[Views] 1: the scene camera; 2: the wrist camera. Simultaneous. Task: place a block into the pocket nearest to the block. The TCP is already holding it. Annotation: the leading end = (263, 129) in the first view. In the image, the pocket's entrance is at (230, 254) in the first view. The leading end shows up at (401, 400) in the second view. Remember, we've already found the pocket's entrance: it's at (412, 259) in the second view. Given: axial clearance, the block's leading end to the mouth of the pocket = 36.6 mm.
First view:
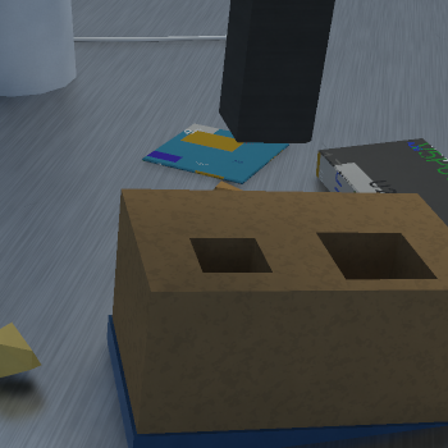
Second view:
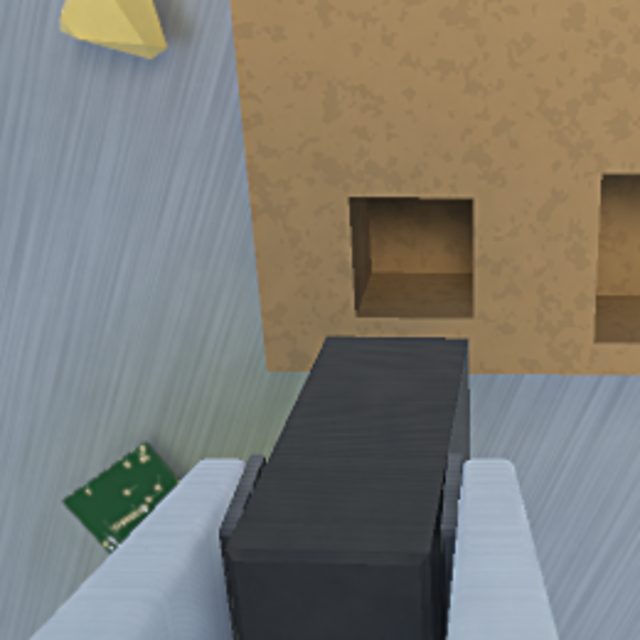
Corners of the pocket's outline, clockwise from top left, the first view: (189, 237), (255, 238), (272, 272), (202, 272)
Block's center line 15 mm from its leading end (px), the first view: (272, 64)
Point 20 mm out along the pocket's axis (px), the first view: (240, 183)
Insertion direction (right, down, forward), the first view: [-0.10, 0.82, 0.56]
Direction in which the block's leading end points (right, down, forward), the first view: [-0.08, 0.82, 0.57]
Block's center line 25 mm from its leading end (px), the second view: (375, 491)
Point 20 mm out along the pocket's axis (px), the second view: (401, 302)
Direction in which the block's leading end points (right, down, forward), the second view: [0.04, -0.51, 0.86]
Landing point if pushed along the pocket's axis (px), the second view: (422, 306)
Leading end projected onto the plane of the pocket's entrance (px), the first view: (240, 268)
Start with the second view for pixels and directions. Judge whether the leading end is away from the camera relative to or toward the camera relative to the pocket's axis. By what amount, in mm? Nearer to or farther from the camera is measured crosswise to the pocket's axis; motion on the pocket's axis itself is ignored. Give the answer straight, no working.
7 mm away
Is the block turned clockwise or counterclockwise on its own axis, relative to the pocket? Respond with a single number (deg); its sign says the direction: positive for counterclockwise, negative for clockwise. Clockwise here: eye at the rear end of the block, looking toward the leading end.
0
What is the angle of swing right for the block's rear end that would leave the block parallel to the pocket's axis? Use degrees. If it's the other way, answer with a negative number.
1
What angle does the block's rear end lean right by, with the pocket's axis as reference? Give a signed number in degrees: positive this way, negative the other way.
-1
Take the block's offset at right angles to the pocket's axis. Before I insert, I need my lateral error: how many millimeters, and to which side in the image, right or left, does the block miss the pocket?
3 mm, right
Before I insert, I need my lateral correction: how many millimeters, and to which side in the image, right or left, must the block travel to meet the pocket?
3 mm, left
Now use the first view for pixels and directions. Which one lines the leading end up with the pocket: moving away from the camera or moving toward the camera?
Away
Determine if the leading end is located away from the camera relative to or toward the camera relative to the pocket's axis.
Toward
